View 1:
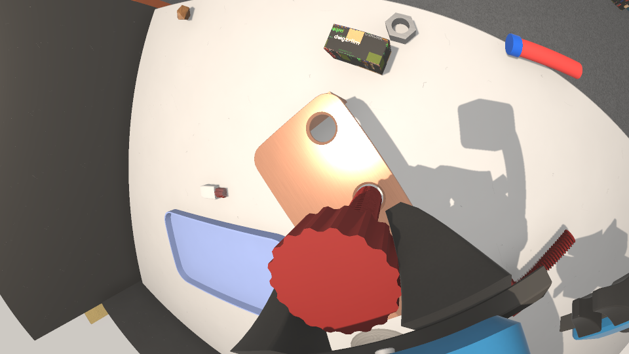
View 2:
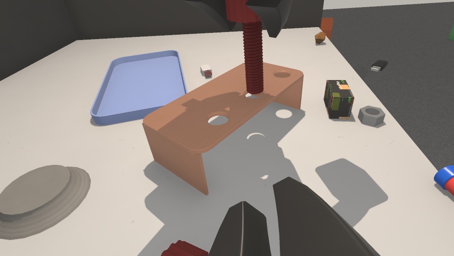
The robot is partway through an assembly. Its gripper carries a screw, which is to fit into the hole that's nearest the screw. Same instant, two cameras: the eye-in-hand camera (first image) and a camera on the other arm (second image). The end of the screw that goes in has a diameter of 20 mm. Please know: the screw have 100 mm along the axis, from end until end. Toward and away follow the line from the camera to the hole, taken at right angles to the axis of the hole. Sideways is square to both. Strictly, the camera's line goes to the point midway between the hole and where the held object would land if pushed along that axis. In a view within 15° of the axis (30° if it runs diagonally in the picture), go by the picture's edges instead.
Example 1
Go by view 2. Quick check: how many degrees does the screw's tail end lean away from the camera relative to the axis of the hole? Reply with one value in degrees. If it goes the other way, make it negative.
-2

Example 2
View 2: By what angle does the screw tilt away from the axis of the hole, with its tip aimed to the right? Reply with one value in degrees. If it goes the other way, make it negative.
2

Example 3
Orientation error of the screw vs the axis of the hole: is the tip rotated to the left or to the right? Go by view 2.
Right
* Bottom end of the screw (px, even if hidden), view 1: [368, 198]
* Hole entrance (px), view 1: [368, 198]
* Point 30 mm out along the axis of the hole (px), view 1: [362, 211]
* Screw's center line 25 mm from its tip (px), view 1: [363, 210]
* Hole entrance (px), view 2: [254, 93]
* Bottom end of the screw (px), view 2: [255, 90]
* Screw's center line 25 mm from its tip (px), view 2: [254, 70]
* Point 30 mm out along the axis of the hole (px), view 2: [253, 68]
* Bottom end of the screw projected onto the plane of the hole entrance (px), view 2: [255, 92]
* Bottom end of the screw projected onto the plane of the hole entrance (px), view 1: [369, 197]
